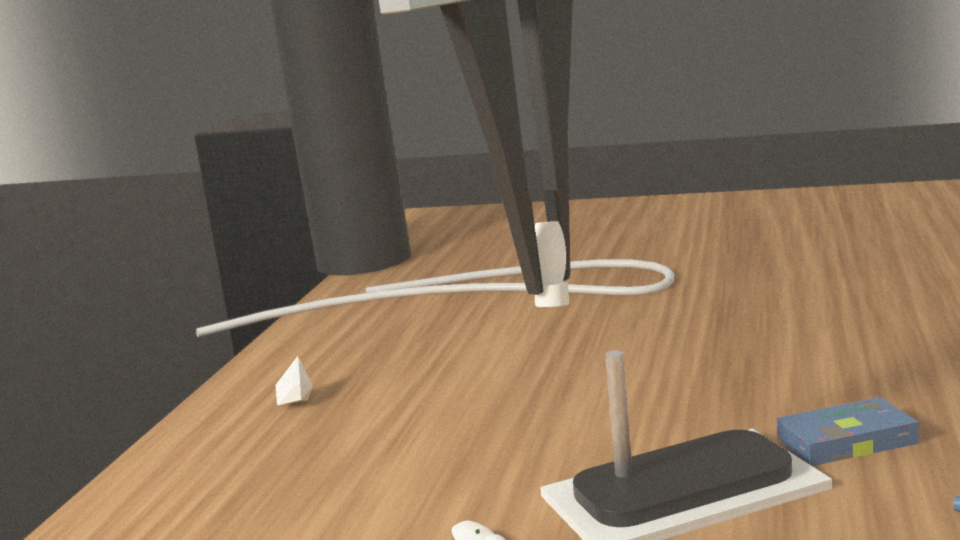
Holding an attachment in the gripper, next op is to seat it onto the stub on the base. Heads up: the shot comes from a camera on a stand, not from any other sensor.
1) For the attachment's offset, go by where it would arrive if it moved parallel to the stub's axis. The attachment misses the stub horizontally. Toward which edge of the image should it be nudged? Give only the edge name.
right
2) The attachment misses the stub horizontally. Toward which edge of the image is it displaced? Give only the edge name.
left
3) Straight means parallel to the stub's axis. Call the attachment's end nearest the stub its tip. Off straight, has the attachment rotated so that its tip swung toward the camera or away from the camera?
Toward the camera
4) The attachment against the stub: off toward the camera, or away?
toward the camera
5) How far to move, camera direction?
5.8 mm away from the camera.
